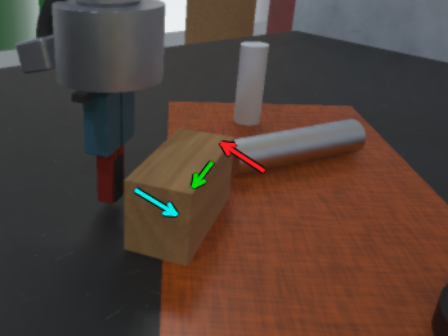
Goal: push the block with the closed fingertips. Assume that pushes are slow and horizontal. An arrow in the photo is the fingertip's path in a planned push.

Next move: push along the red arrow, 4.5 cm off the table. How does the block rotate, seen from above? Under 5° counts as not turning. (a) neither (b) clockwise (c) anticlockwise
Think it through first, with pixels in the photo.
The push goes from (263, 170) to (222, 144).
In the photo, it goes mostly left.
The center of mass is at (182, 190). Projected to the push's height, it's at (183, 168).
The push's line passes above the center of mass.
Pushing left, above the center of mass, turns it counterclockwise.
Answer: c
